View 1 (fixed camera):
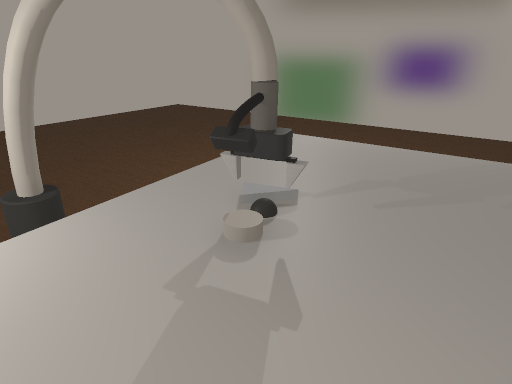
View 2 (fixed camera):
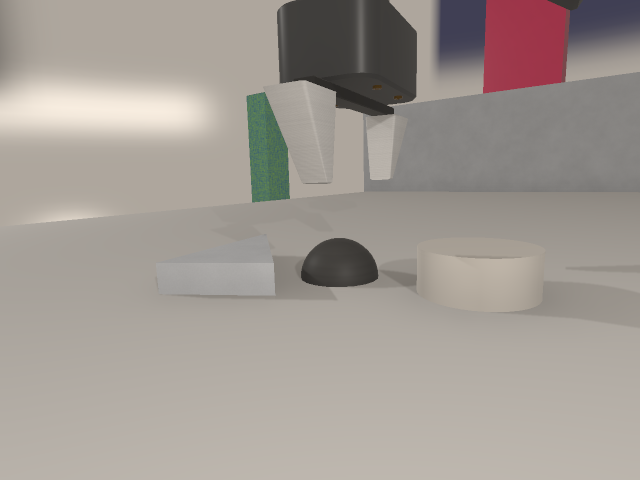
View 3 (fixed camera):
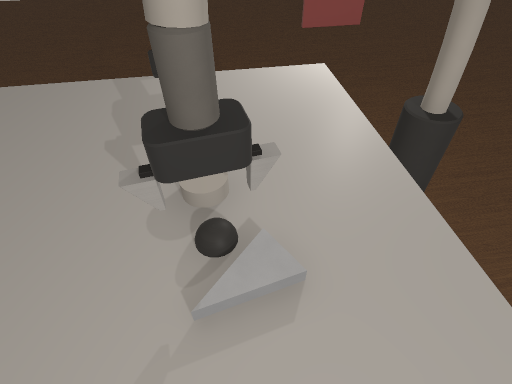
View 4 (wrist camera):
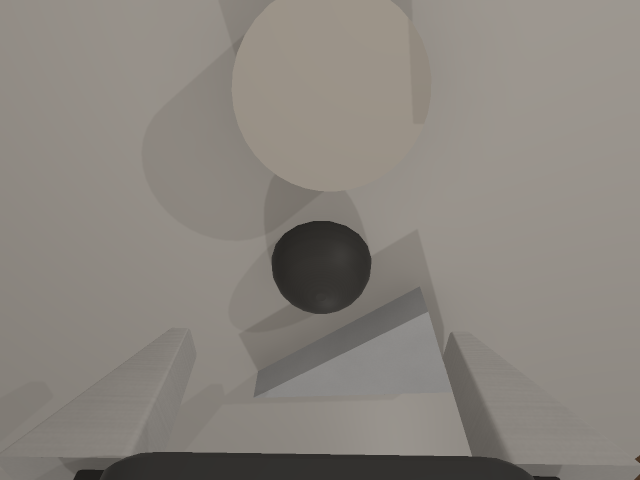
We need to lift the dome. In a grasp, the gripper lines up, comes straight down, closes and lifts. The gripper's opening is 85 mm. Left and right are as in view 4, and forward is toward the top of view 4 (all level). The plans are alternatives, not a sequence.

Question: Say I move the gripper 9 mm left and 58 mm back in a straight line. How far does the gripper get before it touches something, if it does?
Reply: All the way

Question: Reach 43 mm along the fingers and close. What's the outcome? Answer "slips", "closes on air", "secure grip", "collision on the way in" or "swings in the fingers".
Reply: slips

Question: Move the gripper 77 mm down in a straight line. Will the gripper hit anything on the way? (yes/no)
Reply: yes
